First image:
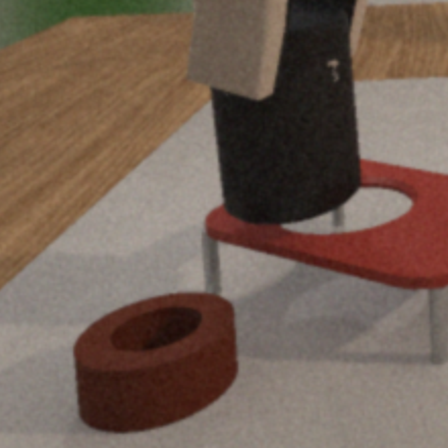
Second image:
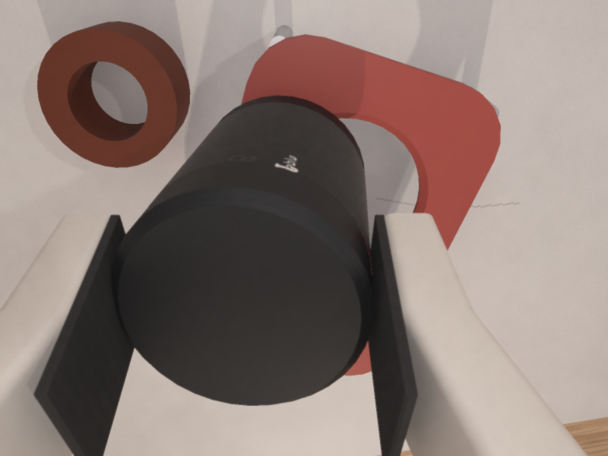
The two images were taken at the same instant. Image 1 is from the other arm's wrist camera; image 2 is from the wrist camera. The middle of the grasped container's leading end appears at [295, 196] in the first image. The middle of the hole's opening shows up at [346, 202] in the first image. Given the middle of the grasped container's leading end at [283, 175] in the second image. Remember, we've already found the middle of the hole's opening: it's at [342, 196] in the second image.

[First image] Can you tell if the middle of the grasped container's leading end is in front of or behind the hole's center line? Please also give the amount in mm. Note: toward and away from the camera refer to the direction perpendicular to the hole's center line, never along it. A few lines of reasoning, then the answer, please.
The first image: leading end at [295, 196], hole at [346, 202]
The second image: leading end at [283, 175], hole at [342, 196]
Let g be the gap along the axis, d the offset away from the first image's camera, and s the offset to the right in the first image
s ≈ -16.1 mm
In the first image it looks 3.9 mm out along the axis: 0.93 g + 0.37 d + 0.01 s = 3.9
In the second image it looks -14.8 mm across the axis (right is positive): 0.94 d + 0.35 s = -14.8
Solving: g = 8.2 mm, d = -9.8 mm
=> In front, 9.8 mm
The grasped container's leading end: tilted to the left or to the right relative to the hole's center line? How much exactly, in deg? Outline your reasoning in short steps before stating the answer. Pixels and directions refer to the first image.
Leading end at [295, 196]
30 mm back along its center line: [286, 109]
If it were straight, that would be at [290, 107]
The difference has a component of 3.8 px to the left
At about 3.34 px/mm, that's 3.8 / 3.34 = 1.1 mm
Its tail end leans asin(1.1 / 30) = 2° that way, so its leading end points to the right
=> Right, 2 degrees
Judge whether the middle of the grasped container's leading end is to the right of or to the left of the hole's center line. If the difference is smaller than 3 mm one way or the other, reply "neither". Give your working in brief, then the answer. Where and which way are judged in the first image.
Leading end at [295, 196], hole at [346, 202]
Gap along the axis ≈ 8.3 mm
Pushed straight in, it lands at [296, 221]
Its miss has a component of 51.2 px to the left
Scale that way ≈ 3.17 px/mm
Offset = 51.2 / 3.17 = 16.2 mm
=> Left
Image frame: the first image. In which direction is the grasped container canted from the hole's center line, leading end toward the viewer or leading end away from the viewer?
Away
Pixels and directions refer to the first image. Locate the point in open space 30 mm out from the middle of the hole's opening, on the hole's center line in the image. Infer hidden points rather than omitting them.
[342, 118]
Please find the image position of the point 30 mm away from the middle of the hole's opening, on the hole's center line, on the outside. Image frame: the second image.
[347, 250]
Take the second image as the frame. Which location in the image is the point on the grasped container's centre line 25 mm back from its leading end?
[269, 217]
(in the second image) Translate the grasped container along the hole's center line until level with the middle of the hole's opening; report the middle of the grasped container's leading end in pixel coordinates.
[284, 163]
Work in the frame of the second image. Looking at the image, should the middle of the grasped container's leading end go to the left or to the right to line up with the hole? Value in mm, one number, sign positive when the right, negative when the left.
16.2
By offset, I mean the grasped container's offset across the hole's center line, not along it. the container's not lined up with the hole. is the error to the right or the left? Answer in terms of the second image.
to the left
